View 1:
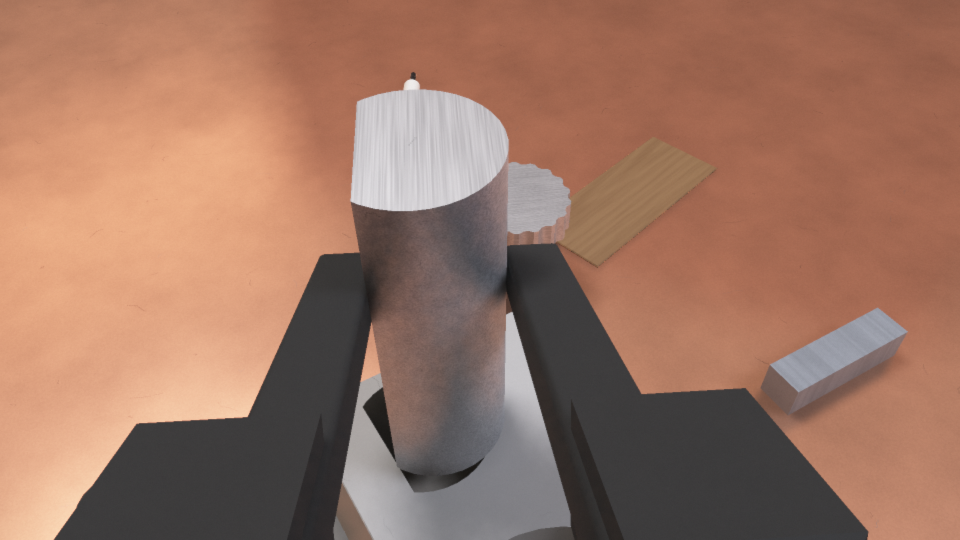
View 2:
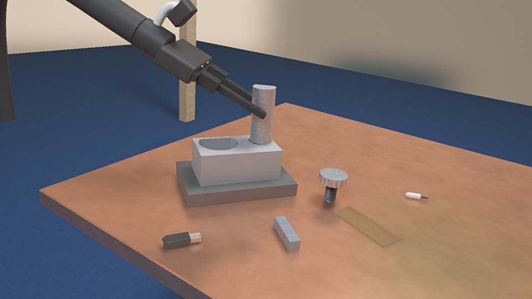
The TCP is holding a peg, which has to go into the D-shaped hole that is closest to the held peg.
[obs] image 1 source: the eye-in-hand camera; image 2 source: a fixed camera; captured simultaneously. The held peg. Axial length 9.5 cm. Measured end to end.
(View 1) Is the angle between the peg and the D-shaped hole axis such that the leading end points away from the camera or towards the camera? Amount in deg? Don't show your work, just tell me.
away, 1.2°
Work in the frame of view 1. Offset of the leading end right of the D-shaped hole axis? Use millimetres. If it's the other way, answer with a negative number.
4.1
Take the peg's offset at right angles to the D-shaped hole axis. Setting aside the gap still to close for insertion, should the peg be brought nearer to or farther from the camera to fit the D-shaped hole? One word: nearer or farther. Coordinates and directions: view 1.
nearer
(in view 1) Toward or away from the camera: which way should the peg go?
Toward the camera
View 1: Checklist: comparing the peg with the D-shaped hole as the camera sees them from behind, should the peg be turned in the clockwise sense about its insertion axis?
No
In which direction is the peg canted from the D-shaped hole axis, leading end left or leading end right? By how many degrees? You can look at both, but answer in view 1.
right, 0.5°
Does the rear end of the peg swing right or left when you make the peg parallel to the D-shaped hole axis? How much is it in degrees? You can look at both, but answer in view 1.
right, 0.5°
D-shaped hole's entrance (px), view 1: x=422, y=429
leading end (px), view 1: x=436, y=414
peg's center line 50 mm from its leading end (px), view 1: x=424, y=296
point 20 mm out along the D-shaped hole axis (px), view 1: x=418, y=387
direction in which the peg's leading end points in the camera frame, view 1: [0.01, 0.69, 0.72]
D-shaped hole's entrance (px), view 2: x=259, y=140
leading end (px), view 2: x=260, y=140
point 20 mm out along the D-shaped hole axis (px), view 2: x=260, y=129
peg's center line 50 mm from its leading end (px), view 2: x=262, y=112
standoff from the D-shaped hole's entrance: 2.4 mm
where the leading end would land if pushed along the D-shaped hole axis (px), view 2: x=260, y=141
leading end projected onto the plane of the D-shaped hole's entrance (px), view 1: x=436, y=419
